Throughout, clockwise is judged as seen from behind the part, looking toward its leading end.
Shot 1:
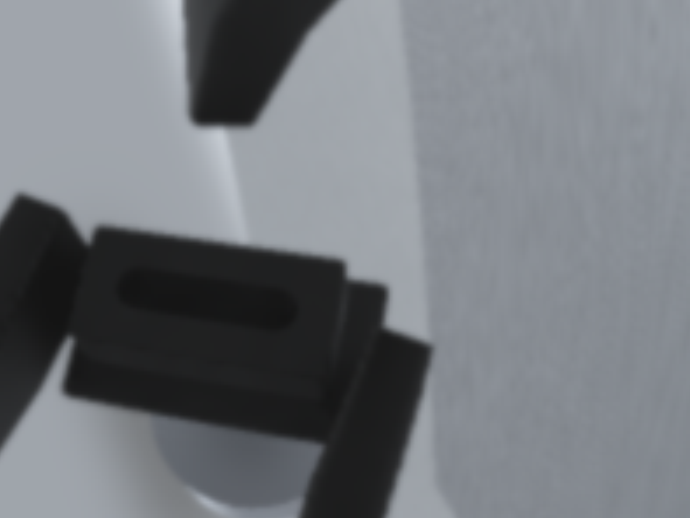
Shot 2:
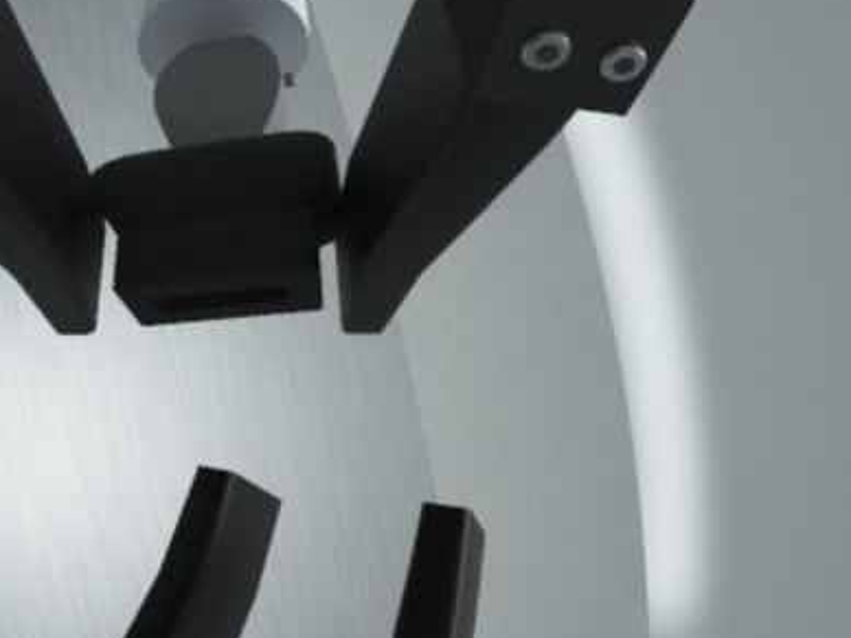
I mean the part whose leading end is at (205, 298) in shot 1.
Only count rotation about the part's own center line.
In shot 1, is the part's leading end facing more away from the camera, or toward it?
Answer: Toward

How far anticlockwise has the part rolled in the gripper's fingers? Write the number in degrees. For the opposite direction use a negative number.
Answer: -12

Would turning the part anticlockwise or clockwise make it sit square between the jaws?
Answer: Anticlockwise
